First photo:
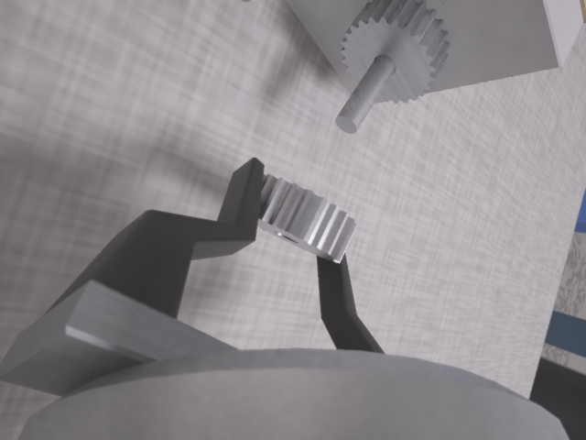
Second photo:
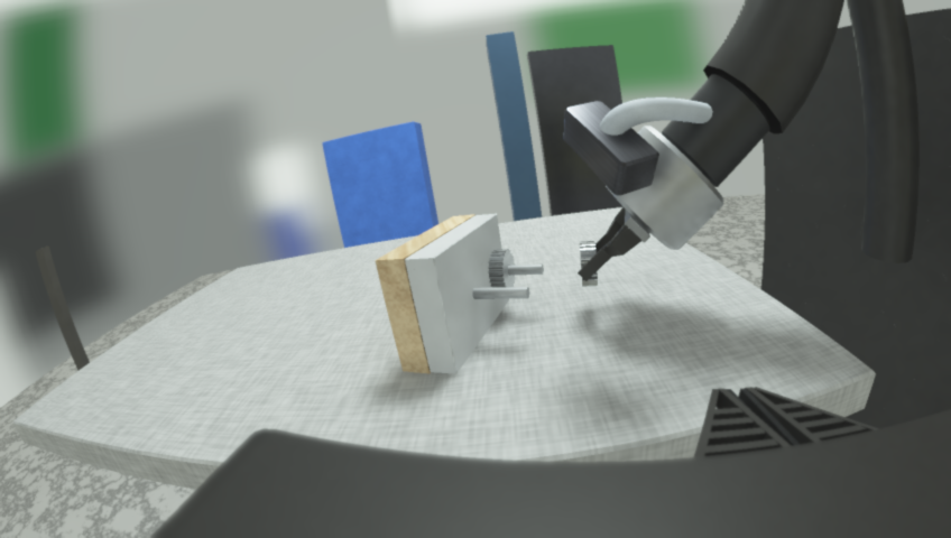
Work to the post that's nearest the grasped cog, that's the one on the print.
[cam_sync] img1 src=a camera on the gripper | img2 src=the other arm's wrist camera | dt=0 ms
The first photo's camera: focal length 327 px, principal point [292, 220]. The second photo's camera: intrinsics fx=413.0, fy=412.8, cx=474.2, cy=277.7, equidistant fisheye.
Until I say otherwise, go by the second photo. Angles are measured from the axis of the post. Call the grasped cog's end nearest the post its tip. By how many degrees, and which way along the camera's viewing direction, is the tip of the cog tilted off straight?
8° toward the camera
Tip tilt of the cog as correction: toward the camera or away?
As correction, the tip should be tilted 8° away from the camera.
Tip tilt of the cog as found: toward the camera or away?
As found, the tip is tilted 8° toward the camera.
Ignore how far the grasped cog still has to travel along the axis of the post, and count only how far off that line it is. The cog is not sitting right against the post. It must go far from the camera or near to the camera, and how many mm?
Far from the camera, by 0.7 mm.
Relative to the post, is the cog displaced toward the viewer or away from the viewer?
Toward the viewer
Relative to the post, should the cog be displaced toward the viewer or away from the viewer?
Away from the viewer
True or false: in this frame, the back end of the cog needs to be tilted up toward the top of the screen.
False
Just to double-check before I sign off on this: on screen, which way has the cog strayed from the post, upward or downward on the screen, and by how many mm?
Upward, 2.7 mm
